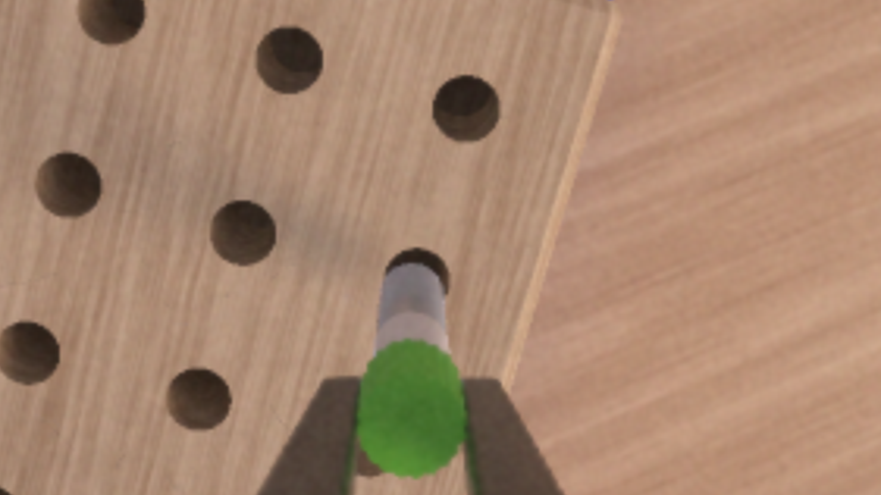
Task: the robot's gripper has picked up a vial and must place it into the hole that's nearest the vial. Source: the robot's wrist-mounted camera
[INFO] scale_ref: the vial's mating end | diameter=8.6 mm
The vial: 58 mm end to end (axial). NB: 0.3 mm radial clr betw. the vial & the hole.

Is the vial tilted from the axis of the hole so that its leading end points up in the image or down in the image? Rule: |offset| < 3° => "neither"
neither

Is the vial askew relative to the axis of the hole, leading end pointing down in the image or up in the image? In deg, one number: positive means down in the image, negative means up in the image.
1

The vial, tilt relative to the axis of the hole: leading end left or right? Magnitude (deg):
0°
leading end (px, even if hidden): (411, 293)
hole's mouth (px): (416, 280)
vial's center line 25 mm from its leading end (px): (411, 341)
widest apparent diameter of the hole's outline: 67 px
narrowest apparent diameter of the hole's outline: 65 px
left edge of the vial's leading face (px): (382, 293)
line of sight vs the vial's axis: 13°
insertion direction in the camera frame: [0.02, -0.17, 0.99]
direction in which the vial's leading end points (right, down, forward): [0.02, -0.15, 0.99]

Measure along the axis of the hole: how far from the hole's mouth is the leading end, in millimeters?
Hard to tell when looking along the axis: about 0 to 20 mm. A side view would help.
